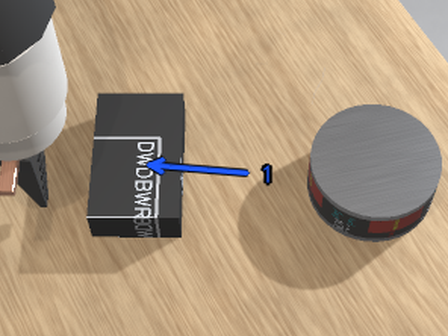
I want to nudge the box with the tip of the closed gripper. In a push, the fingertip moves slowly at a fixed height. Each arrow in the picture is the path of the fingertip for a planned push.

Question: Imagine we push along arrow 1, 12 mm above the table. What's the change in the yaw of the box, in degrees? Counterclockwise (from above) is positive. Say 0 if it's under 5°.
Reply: 0

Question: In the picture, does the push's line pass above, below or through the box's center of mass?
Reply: Through it

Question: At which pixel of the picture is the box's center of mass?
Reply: (138, 163)

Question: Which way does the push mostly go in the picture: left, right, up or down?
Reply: left

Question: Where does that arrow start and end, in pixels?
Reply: From (246, 172) to (150, 165)
